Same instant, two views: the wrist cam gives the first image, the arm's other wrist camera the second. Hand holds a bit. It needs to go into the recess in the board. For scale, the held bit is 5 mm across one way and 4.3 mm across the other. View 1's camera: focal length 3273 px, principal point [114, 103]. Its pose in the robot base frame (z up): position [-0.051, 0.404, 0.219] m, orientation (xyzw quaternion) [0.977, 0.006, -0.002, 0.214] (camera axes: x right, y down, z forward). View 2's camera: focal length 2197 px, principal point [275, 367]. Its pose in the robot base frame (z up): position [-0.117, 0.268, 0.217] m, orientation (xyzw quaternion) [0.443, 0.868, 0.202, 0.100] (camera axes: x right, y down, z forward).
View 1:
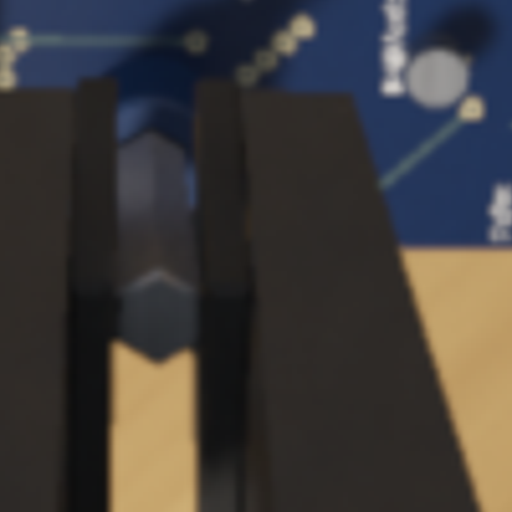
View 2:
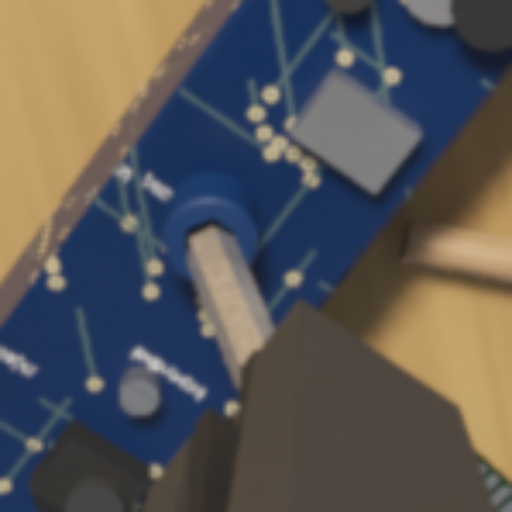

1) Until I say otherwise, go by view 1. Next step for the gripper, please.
Swing the bit's rear end 17° away from the camera, pivoting on its leading end. Then push it straight in.
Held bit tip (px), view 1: [149, 168]
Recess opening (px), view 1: [149, 162]
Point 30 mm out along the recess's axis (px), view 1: [151, 391]
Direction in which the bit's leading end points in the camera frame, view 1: [0.00, -0.13, 0.99]
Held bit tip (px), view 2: [209, 247]
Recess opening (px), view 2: [210, 244]
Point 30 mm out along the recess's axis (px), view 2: [202, 387]
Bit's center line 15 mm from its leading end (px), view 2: [247, 338]
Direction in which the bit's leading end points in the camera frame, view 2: [-0.25, -0.58, 0.78]
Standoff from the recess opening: 0.8 mm
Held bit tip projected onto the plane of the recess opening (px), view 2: [210, 244]
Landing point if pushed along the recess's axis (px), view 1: [149, 163]
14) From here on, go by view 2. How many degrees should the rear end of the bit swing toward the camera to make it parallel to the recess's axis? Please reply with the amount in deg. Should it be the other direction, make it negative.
9
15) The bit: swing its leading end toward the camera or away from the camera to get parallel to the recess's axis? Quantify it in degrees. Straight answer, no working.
Away, 9°
